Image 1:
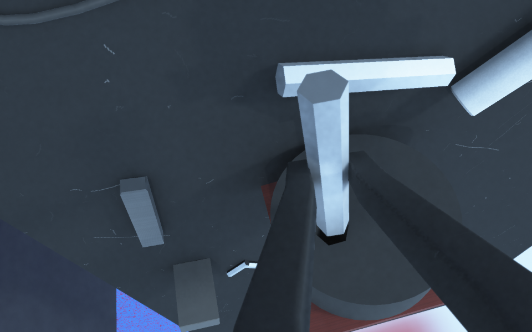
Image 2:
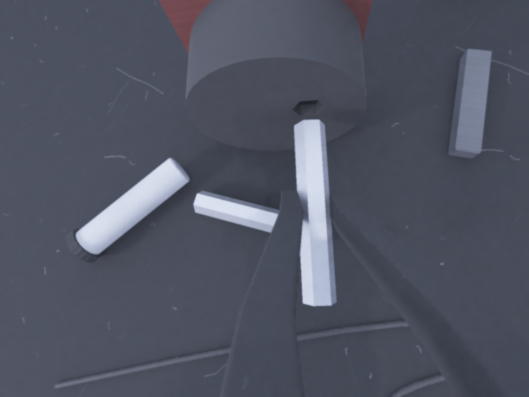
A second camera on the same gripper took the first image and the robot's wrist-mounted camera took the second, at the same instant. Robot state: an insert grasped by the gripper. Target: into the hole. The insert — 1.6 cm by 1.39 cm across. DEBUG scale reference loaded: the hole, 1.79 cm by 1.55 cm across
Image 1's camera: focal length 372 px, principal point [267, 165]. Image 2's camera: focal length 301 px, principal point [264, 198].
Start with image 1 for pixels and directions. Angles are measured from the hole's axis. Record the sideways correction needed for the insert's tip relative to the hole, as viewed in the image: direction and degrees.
Left, 3°

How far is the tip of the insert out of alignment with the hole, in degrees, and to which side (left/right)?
3 degrees, right

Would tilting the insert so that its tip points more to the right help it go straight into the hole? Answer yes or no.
no

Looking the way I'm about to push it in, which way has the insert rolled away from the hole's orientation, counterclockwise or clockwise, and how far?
Clockwise, 8°.

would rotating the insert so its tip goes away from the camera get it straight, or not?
yes

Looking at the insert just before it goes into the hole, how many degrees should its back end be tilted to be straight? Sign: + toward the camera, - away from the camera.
+4°
